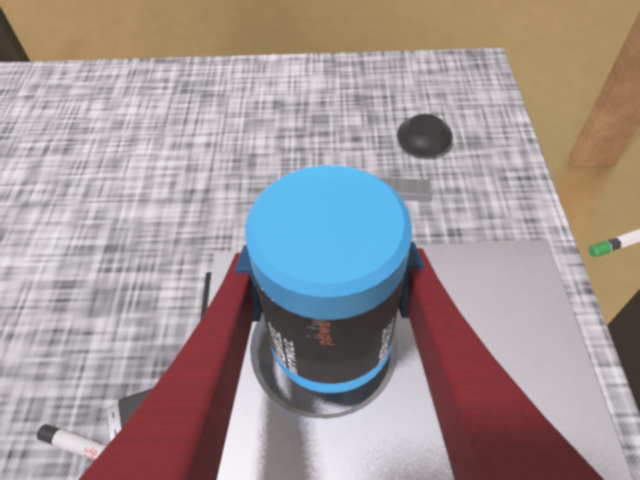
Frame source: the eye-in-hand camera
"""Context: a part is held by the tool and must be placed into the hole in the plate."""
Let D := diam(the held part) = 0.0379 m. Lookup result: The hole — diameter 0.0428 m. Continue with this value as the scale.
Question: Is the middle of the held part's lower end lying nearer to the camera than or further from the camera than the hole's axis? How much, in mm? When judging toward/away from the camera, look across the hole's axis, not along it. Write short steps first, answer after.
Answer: Lower end at (331, 336), hole at (323, 344)
Gap along the axis ≈ 2.2 mm
Pushed straight in, it lands at (331, 339)
Its miss has a component of 4.9 px further from the camera
Scale that way ≈ 2.9 px/mm
Offset = 4.9 / 2.9 = 1.7 mm
Answer: further, 1.7 mm

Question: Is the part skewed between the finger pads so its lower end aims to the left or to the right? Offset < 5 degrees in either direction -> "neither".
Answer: neither
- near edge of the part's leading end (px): (333, 388)
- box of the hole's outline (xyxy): [256, 286, 391, 411]
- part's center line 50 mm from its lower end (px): (328, 242)
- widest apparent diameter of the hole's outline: 135 px
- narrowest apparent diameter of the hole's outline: 124 px
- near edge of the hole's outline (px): (326, 411)
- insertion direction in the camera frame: [0.03, 0.60, 0.80]
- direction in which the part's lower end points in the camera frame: [0.03, 0.60, 0.80]
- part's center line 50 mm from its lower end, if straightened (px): (328, 242)
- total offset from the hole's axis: 2.9 mm
